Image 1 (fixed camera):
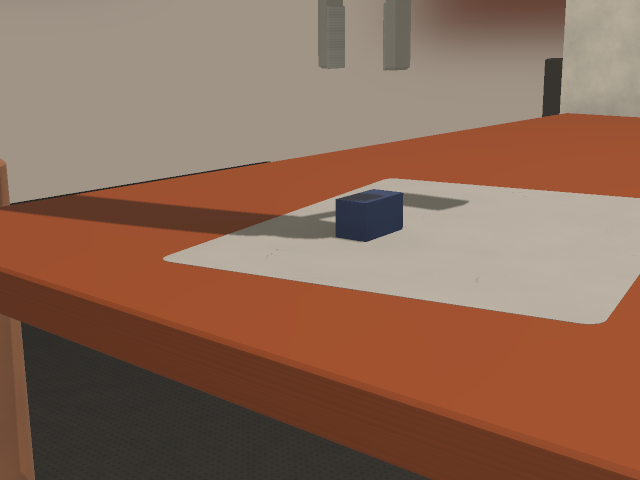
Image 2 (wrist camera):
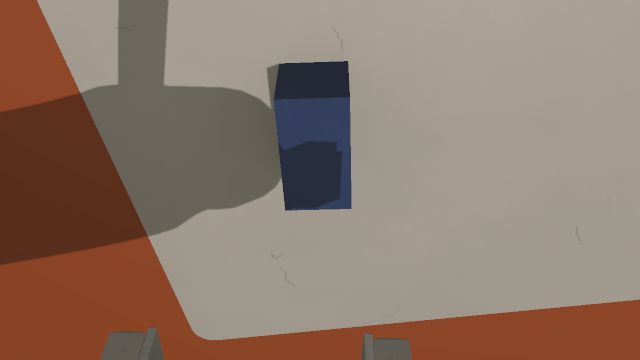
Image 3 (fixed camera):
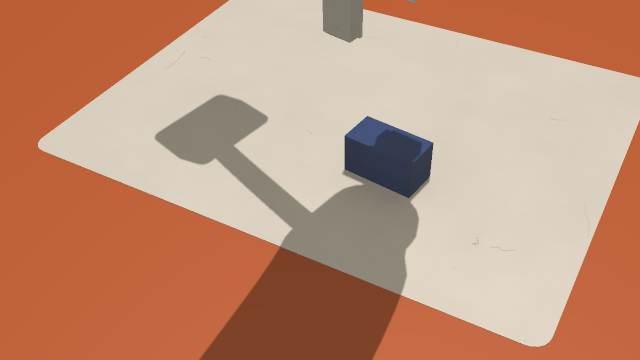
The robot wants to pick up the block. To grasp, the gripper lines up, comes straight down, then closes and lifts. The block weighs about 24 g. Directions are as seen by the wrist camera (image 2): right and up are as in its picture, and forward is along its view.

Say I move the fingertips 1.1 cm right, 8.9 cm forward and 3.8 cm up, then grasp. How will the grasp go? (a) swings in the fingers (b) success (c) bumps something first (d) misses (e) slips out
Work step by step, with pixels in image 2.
Open fingertips: [258, 177] and [374, 180]
Their height above the table: 1.3 cm
Way in: clear.
The fingers overlap it by 1.2 cm from their tips.
Width at the pads: 2.3 cm
Once gripped, the pads press on it head-on.
Weight: about 24 g
Center of mass: [316, 137], 1.8 cm horizontally from the middle of where it's gripped
The pads can hold that.
Answer: b
